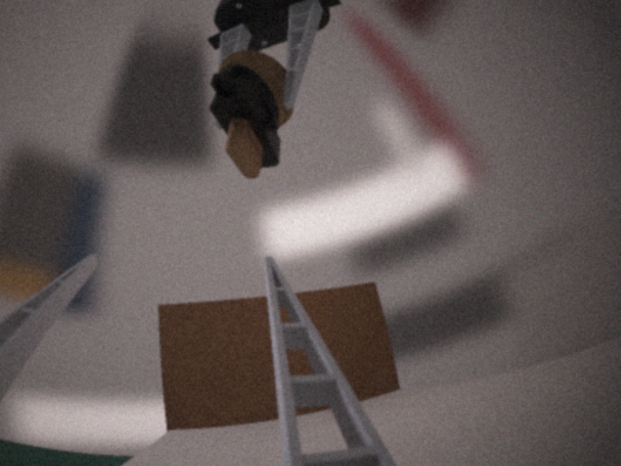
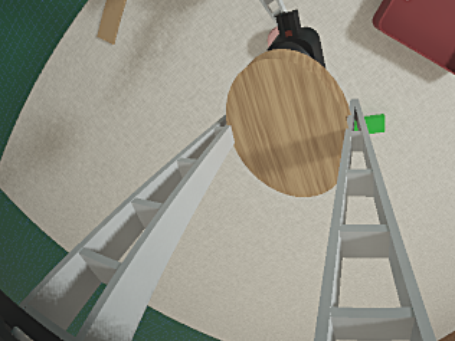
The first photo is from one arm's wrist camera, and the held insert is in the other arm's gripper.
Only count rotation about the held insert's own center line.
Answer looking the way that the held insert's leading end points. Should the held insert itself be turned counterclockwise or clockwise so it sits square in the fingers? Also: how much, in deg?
8° clockwise
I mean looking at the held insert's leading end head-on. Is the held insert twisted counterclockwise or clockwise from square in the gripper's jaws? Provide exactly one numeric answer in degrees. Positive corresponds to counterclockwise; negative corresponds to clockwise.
-8
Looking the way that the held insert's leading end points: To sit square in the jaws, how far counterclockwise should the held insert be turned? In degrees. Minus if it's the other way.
-8
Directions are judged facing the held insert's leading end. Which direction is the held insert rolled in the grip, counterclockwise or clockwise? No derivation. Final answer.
clockwise
